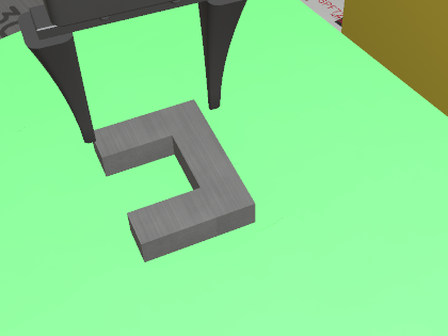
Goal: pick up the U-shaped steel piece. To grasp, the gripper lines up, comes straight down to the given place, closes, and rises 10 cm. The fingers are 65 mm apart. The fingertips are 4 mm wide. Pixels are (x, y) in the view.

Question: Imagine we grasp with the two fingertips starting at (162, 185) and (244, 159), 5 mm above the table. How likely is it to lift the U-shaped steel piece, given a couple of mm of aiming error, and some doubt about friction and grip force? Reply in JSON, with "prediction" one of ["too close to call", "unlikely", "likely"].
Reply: {"prediction": "likely"}
